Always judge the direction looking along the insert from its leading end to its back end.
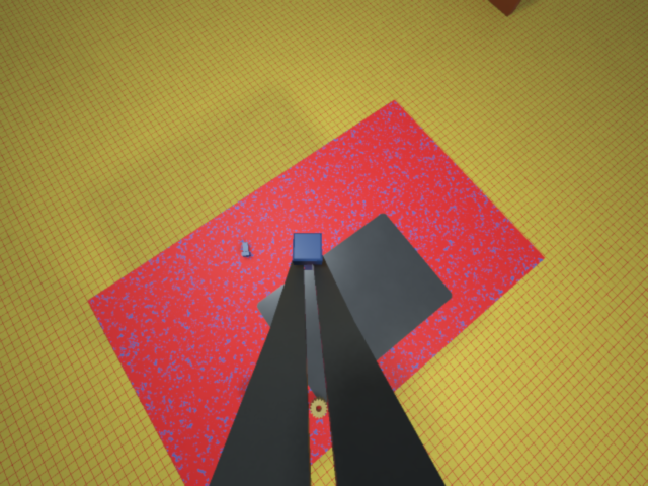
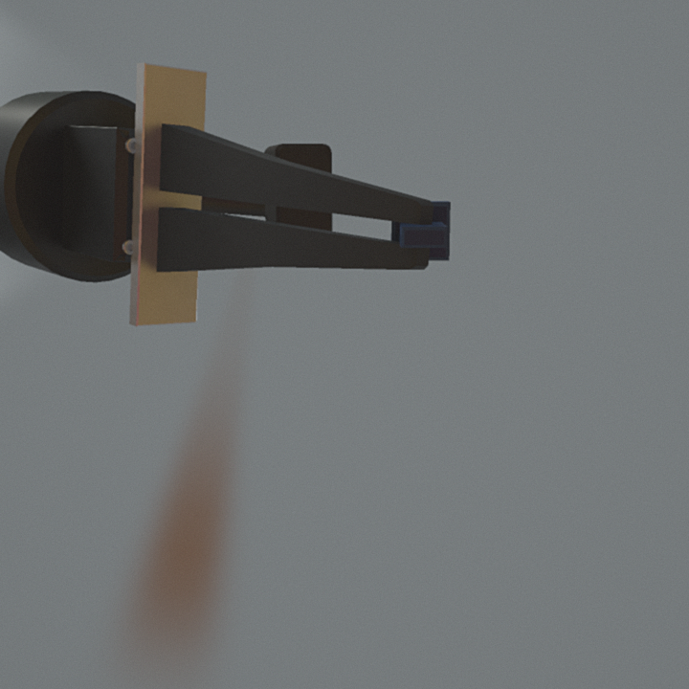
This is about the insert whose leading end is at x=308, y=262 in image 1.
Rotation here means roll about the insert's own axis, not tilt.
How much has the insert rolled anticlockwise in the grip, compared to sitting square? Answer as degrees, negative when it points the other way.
4

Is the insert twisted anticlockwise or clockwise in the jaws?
Anticlockwise
